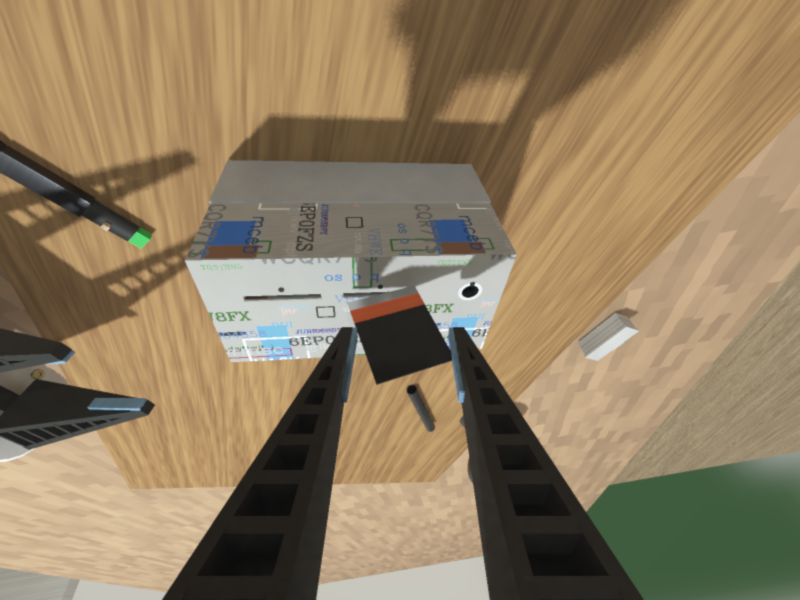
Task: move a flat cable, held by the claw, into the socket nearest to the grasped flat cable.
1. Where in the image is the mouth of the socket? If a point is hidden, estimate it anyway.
x=379, y=294
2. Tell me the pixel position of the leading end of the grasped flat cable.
x=381, y=294
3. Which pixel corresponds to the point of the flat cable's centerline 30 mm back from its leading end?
x=411, y=359
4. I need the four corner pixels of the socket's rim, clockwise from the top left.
x=343, y=293, x=415, y=291, x=415, y=295, x=343, y=297
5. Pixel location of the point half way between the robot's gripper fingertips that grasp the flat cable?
x=402, y=332
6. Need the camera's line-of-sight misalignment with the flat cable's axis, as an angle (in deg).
48°
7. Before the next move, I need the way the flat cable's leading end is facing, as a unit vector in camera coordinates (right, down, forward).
[-0.35, -0.69, 0.64]
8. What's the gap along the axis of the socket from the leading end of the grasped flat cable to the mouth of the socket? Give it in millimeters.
3.1 mm
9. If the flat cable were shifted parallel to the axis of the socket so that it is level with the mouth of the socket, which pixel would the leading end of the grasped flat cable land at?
x=380, y=288
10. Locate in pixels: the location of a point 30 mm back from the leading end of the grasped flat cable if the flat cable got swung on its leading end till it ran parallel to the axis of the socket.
x=389, y=363
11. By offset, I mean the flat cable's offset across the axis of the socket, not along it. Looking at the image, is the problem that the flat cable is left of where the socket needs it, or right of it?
It's right of it.
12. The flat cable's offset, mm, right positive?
0.6 mm
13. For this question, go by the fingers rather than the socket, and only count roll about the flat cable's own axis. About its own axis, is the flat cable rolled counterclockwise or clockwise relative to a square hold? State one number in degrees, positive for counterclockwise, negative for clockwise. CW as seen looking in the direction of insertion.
0
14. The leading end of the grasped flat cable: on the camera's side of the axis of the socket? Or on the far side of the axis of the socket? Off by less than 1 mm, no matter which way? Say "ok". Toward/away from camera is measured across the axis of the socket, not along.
Camera's side
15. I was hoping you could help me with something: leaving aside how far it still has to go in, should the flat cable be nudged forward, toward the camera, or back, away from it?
back
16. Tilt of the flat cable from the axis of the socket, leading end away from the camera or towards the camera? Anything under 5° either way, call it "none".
none
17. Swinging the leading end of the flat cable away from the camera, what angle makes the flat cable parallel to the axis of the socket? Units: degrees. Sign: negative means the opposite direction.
1
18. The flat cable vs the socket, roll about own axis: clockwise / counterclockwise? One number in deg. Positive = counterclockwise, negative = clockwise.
4
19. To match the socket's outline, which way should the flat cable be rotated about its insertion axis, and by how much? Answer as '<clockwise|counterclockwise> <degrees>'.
clockwise 4
